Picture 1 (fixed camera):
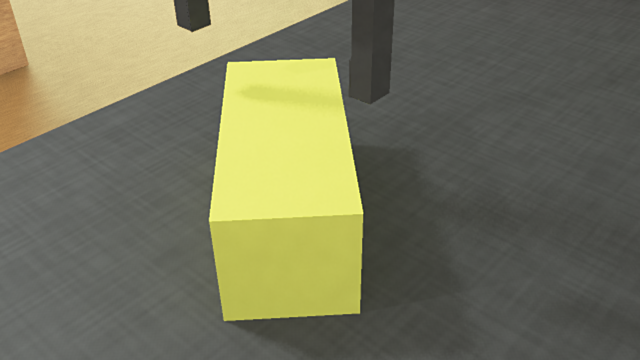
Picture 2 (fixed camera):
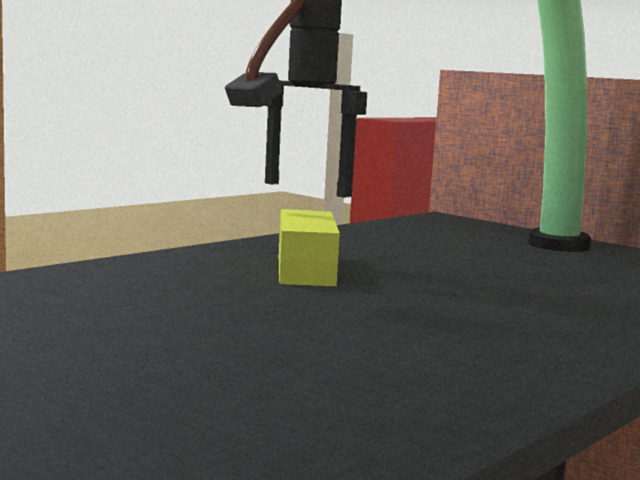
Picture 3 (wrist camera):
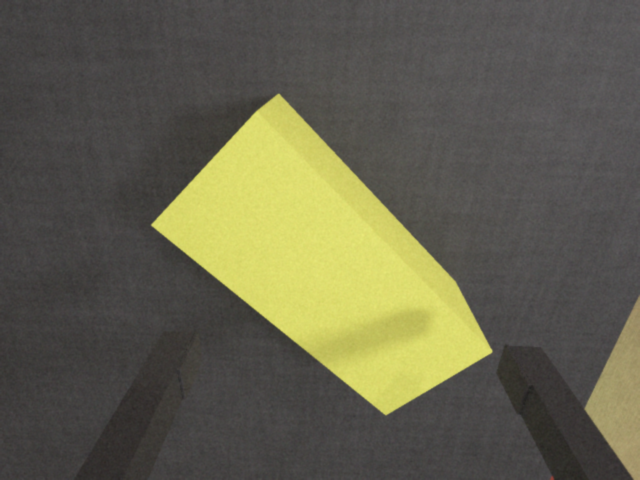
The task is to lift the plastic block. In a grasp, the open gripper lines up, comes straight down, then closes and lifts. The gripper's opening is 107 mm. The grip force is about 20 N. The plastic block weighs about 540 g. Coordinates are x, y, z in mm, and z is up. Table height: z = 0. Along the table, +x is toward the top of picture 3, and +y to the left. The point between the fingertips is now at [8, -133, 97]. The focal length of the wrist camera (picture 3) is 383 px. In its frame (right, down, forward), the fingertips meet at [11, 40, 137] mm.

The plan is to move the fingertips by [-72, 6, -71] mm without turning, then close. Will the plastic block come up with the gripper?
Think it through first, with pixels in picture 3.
Open fingertips: [243, 356] and [419, 363]
Their height above the table: 26 mm
Way in: clear.
The fingers overlap it by 35 mm from their tips.
They meet a corner or a slope.
That's too steep for friction to hold.
Answer: No.
